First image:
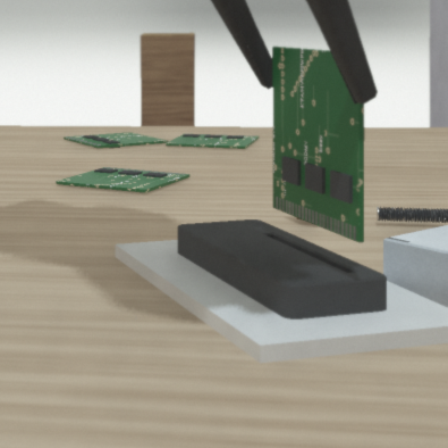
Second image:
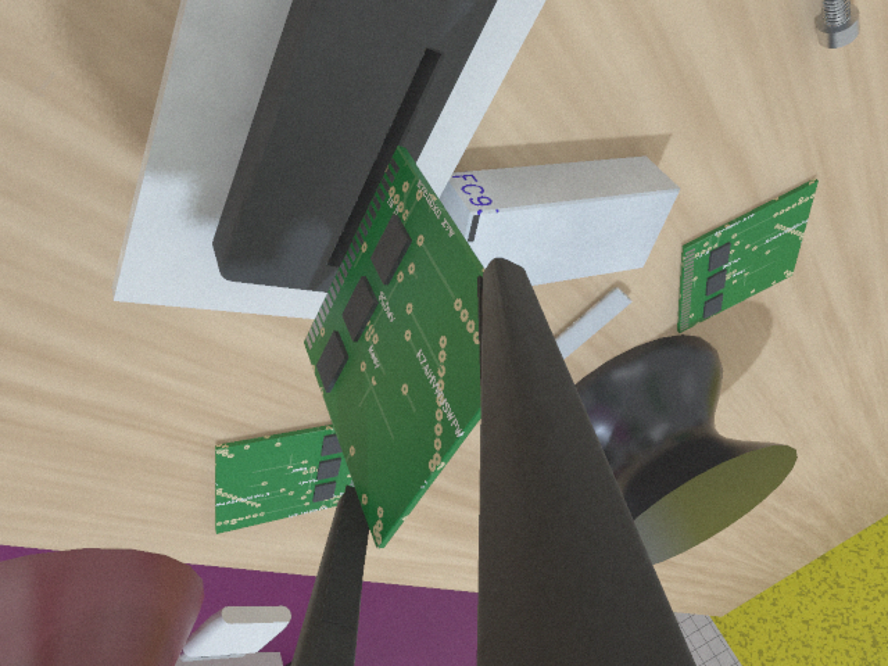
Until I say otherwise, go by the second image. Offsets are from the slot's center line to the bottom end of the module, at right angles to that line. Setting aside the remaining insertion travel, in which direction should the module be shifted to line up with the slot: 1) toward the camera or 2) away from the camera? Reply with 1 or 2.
1

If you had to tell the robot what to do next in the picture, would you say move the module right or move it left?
I'd say move it right.
